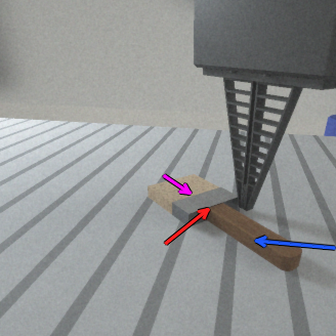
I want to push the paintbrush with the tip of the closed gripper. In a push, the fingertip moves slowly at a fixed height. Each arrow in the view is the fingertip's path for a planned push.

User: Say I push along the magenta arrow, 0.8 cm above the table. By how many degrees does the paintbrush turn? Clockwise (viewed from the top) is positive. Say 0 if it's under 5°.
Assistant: 0
